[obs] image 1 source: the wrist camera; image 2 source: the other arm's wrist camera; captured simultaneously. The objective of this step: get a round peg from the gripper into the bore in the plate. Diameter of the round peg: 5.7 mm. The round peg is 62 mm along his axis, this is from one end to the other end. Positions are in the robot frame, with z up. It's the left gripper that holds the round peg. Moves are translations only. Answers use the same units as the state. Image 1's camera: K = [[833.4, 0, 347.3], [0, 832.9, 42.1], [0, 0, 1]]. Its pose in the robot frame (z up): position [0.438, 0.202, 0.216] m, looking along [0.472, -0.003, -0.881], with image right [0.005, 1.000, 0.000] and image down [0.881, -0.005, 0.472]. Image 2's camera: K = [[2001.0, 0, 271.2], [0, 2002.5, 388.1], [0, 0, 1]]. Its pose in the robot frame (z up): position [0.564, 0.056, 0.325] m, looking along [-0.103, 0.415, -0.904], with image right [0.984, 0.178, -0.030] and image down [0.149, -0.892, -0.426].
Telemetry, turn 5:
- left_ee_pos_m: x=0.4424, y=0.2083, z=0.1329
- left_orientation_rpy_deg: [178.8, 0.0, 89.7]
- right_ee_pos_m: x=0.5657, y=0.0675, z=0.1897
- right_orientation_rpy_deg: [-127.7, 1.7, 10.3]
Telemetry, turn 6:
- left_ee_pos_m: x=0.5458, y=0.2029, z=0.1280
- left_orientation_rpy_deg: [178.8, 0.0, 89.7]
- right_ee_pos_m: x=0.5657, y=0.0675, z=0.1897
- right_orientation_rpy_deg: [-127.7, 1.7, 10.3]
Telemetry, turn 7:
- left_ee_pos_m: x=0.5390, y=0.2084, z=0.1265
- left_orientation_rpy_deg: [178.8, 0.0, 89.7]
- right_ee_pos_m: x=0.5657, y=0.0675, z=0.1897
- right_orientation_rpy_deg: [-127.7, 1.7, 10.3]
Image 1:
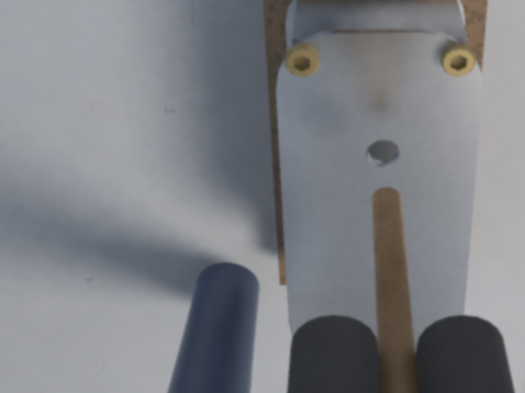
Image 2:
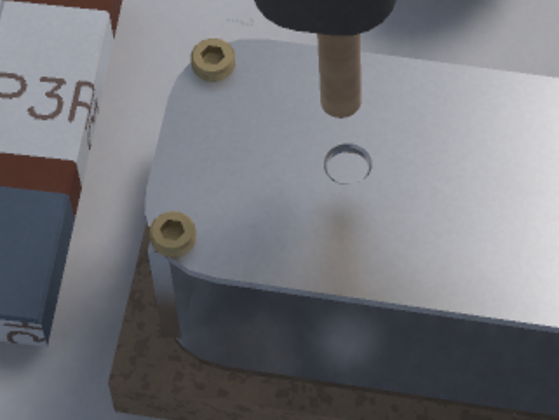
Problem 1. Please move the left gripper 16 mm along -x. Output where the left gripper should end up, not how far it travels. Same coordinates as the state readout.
x=0.5230, y=0.2084, z=0.1265
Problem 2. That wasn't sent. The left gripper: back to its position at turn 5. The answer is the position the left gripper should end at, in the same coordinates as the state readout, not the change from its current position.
x=0.4424, y=0.2083, z=0.1329
